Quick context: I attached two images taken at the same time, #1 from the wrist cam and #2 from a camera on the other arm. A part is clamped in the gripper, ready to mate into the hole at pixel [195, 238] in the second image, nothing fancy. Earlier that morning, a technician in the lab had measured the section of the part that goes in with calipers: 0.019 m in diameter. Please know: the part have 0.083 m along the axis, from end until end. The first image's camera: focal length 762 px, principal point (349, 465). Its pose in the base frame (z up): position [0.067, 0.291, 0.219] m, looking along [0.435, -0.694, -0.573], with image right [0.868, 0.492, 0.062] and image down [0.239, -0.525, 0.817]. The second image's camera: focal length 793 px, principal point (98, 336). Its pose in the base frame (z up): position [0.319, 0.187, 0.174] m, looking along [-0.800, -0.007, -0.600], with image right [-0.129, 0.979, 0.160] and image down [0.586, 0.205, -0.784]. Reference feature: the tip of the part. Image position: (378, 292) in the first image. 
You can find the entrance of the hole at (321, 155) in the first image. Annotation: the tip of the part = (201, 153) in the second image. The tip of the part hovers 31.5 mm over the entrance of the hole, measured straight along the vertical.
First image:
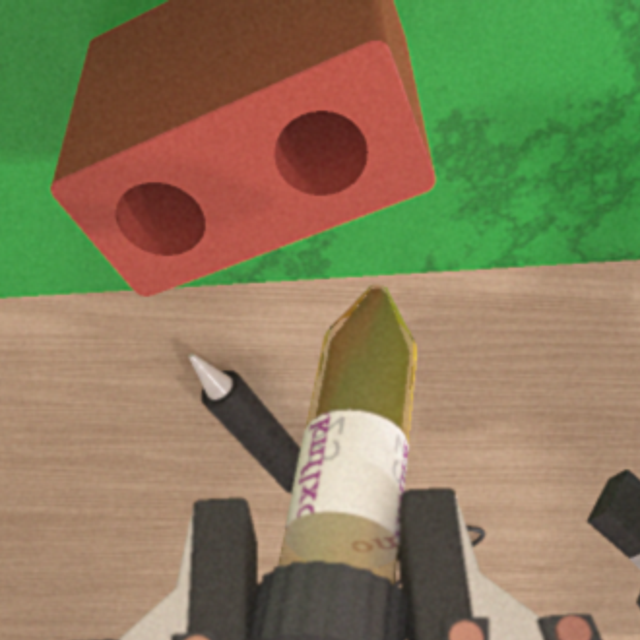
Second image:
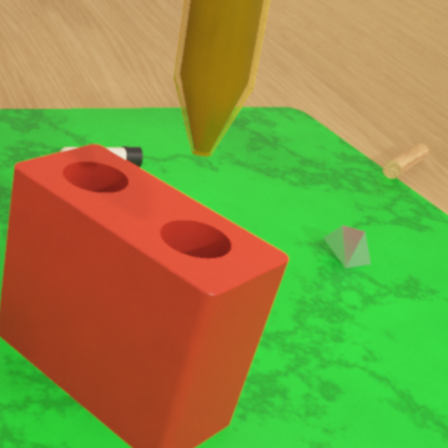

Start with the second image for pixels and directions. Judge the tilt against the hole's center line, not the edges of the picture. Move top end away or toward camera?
toward
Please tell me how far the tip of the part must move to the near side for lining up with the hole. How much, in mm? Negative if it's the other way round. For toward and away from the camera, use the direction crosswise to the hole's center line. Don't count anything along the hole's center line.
-16
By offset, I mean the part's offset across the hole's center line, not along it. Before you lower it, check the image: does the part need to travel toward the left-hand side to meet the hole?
No
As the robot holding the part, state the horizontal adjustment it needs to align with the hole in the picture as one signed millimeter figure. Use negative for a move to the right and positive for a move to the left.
-4 mm
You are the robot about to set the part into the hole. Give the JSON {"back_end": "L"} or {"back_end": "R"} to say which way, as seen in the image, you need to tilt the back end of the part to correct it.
{"back_end": "R"}
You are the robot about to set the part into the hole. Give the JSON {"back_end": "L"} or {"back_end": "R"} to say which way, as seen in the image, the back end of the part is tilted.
{"back_end": "L"}
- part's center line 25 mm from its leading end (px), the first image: (365, 379)
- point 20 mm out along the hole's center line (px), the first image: (325, 211)
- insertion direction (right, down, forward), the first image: [-0.06, -0.82, 0.57]
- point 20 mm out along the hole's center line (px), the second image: (213, 174)
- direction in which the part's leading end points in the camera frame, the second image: [-0.10, 0.88, 0.46]
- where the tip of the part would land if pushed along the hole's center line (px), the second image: (173, 261)
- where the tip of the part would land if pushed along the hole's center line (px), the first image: (366, 201)
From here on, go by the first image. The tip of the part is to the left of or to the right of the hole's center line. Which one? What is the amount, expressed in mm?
9 mm right
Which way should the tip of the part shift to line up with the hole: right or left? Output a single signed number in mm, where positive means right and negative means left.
-9
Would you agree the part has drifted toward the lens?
No
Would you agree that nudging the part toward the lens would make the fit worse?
No
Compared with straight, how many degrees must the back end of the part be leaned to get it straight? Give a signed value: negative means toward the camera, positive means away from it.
+2°
